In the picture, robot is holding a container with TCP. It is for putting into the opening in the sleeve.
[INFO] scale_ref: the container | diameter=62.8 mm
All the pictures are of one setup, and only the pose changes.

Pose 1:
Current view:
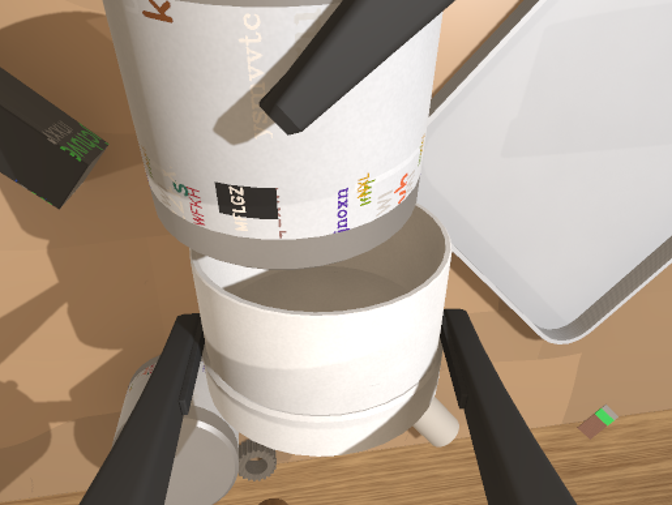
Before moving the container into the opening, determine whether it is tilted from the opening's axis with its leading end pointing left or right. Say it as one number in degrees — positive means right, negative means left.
0
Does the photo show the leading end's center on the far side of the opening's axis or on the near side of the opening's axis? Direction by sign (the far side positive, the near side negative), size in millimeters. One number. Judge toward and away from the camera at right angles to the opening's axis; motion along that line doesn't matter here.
-3.0
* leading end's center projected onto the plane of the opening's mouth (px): (290, 243)

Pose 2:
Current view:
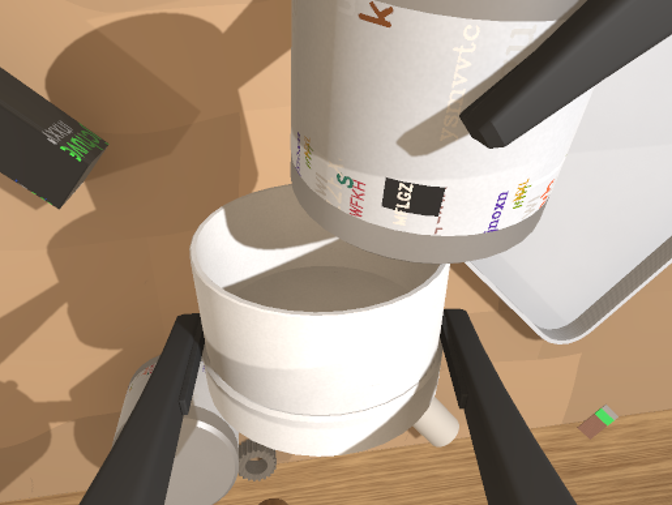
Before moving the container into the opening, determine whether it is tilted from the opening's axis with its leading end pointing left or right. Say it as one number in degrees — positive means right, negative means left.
-4
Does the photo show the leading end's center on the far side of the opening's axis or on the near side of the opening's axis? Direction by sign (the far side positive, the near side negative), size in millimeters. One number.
3.8
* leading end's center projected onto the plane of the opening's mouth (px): (410, 232)

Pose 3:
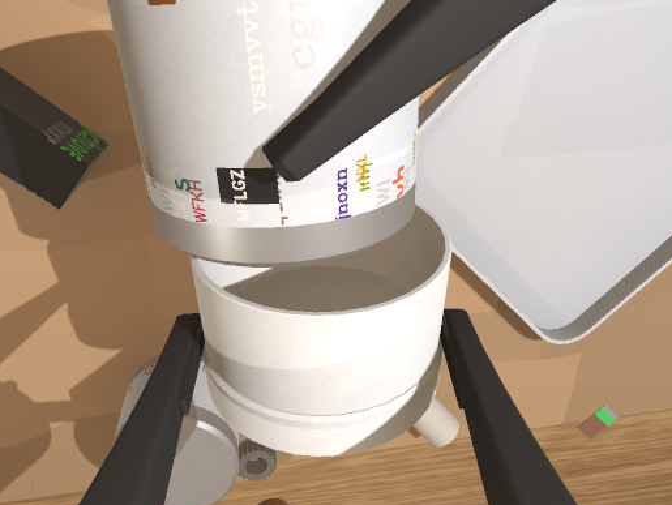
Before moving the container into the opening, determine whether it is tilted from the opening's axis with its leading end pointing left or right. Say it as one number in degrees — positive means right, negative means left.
2
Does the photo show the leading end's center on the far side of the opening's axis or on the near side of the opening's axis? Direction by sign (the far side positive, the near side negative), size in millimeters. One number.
-4.1
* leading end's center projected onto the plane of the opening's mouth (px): (288, 246)

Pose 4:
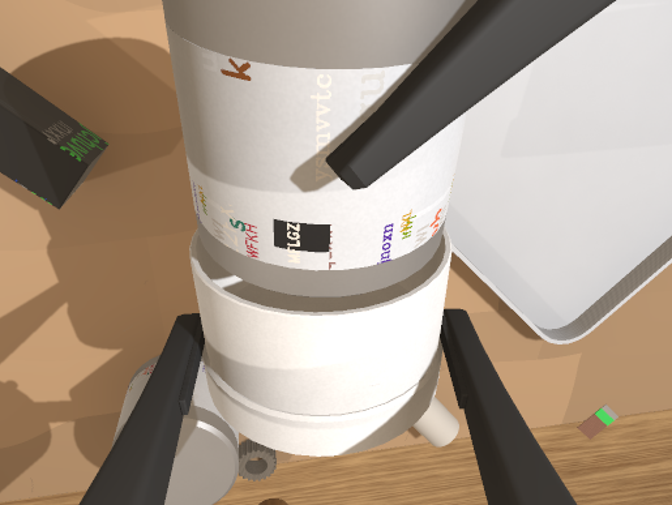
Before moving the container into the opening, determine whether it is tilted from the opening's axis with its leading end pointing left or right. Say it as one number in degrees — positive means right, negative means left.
-2
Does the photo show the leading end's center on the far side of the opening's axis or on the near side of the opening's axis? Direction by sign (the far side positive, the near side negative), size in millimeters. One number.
0.8
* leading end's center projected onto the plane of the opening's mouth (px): (321, 235)

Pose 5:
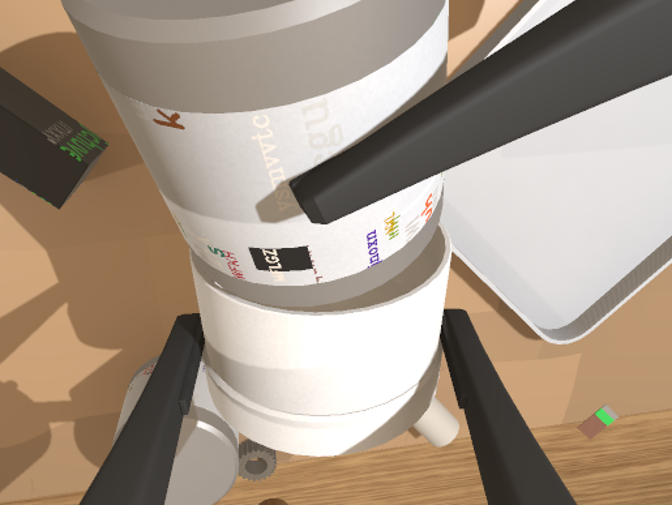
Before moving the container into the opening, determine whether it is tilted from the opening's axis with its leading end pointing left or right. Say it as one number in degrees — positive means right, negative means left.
8
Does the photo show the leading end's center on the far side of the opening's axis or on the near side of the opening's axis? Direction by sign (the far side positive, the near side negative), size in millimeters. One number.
-4.2
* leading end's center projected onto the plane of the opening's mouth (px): (314, 245)

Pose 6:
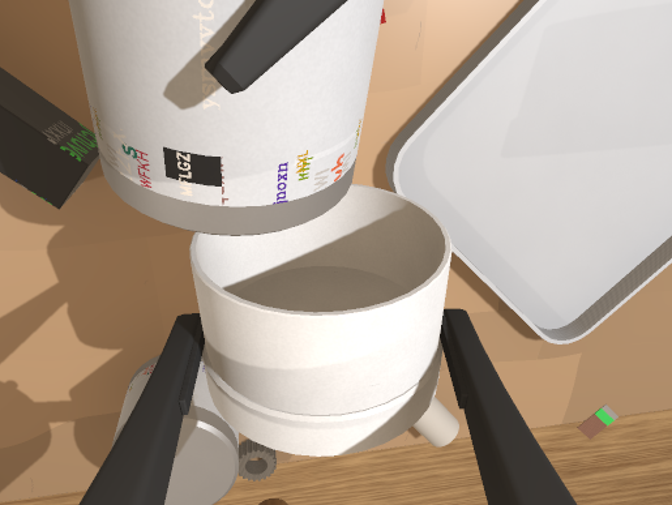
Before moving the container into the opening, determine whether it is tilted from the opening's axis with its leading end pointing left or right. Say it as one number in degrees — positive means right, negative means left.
-6
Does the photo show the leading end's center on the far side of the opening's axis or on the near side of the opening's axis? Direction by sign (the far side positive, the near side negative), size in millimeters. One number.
10.5
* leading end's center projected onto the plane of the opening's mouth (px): (239, 222)

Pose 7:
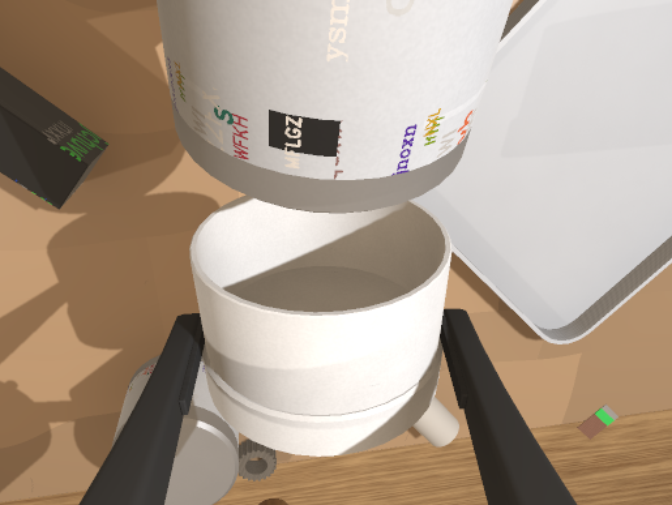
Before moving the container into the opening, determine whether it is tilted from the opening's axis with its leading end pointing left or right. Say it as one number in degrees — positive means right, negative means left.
-5
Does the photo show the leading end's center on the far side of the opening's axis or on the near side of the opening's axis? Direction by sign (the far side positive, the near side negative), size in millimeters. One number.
-7.0
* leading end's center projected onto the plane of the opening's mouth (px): (323, 250)

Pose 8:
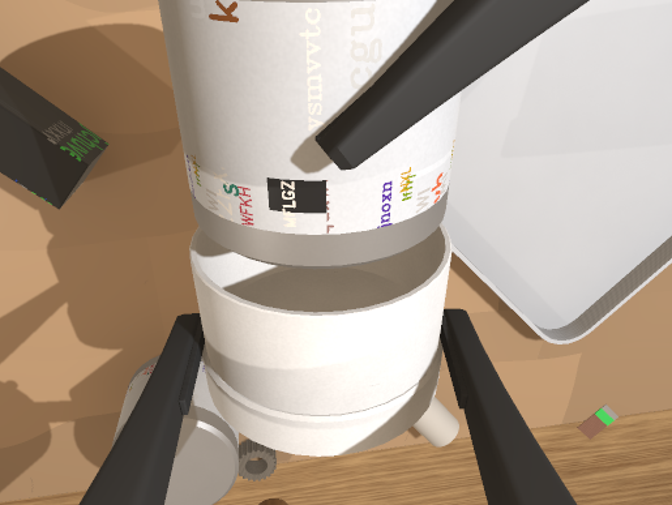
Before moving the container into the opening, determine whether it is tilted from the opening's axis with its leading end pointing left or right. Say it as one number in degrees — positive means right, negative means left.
0
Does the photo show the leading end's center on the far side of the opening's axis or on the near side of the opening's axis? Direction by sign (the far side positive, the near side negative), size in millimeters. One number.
0.0
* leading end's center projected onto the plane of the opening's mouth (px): (320, 236)
